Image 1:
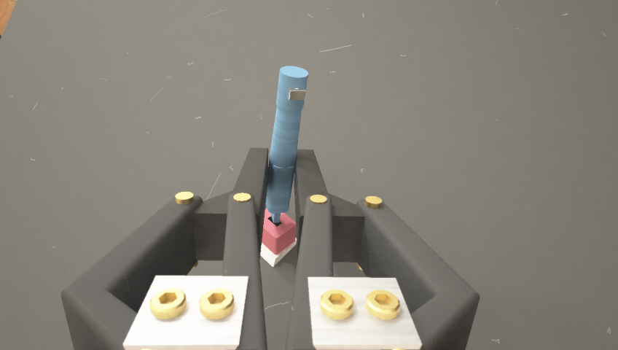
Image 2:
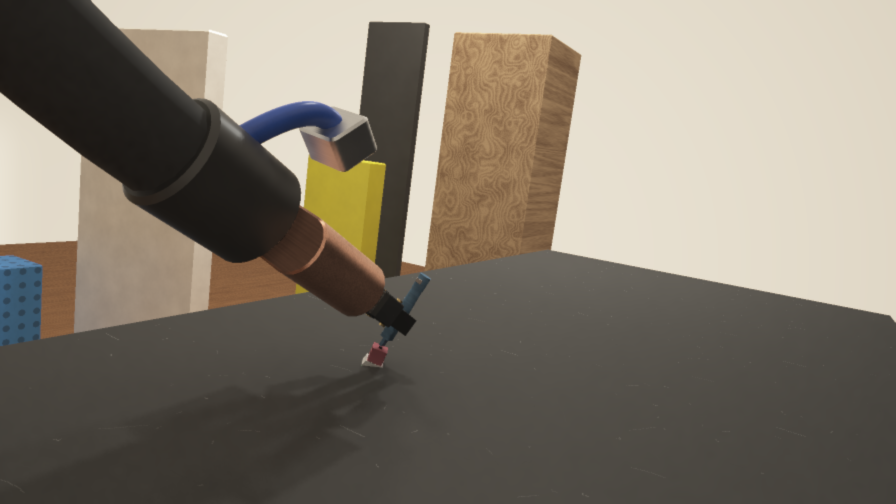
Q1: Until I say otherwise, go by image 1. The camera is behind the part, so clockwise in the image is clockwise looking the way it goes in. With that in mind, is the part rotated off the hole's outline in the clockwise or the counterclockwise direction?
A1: It's rotated off in the clockwise direction.

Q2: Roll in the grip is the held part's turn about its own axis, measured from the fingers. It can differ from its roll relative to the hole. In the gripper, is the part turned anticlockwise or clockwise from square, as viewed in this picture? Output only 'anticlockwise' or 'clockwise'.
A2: anticlockwise

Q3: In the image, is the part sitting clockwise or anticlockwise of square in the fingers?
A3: anticlockwise

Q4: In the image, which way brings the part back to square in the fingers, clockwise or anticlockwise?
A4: clockwise

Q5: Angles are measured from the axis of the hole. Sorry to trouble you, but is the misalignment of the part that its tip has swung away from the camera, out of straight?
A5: No

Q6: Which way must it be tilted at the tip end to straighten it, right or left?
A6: right

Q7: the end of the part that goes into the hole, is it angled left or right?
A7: left

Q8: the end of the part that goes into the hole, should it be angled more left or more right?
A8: right
